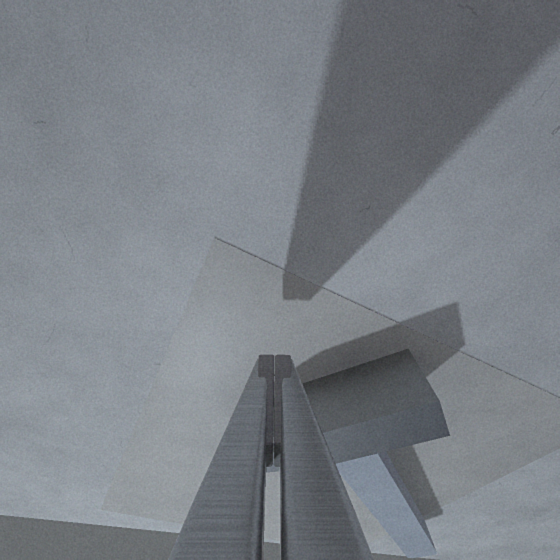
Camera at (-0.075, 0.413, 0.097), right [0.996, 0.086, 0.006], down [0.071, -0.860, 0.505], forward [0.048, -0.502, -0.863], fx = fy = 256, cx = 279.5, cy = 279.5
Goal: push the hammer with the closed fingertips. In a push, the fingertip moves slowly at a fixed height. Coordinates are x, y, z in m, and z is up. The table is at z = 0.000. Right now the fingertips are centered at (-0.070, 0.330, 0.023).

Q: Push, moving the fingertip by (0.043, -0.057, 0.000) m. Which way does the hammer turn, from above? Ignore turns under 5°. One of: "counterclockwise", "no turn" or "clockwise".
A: no turn

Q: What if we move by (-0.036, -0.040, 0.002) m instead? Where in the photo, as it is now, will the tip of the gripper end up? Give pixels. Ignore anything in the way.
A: (192, 422)

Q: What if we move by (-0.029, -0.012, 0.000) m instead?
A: (205, 381)

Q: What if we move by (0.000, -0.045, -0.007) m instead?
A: (268, 414)
